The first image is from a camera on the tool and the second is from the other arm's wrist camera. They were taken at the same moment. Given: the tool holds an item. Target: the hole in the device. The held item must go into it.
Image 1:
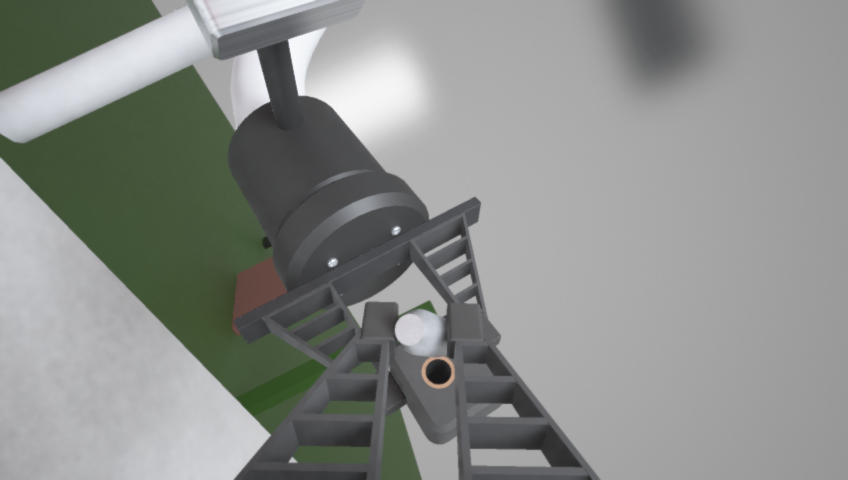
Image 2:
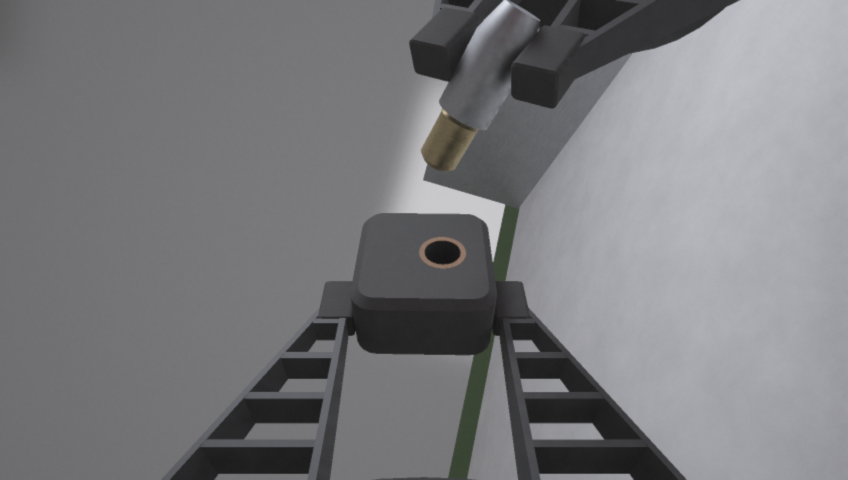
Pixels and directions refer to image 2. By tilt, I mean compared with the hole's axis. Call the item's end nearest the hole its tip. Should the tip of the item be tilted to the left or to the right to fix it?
The tip should be tilted to the right.

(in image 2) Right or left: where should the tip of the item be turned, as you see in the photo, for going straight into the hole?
right

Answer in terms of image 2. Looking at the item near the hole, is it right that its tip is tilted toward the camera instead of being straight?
Yes

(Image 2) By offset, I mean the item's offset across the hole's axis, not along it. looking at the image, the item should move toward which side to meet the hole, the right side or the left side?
the right side

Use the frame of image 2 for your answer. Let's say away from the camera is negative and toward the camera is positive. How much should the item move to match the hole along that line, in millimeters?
+0.7 mm

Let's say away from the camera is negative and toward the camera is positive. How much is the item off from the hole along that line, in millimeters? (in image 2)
-0.7 mm

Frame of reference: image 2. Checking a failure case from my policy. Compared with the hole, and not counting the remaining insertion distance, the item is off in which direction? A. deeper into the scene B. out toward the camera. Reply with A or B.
A
